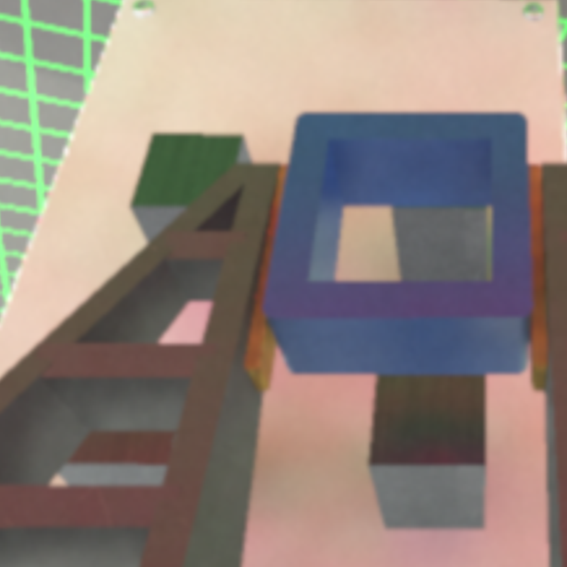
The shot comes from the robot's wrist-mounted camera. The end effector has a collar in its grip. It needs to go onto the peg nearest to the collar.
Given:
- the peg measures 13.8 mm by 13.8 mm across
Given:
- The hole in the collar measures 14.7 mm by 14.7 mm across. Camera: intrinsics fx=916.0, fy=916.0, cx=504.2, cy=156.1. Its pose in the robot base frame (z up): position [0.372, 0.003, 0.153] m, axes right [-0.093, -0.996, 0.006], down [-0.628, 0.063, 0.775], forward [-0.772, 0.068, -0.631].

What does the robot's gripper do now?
It's lined up and straight, so slide it straight on.
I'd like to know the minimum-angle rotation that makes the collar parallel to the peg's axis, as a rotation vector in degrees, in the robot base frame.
[0, 1, 0]
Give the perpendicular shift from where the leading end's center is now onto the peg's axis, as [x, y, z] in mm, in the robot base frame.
[0.0, 0.0, -0.3]
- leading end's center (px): (413, 270)
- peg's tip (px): (429, 409)
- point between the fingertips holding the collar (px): (412, 177)
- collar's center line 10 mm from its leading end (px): (406, 211)
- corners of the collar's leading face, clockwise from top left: (314, 180), (524, 180), (528, 376), (285, 376)
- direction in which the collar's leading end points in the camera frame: [-0.01, 0.61, 0.79]
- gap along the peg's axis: 32 mm
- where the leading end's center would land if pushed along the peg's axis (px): (429, 411)
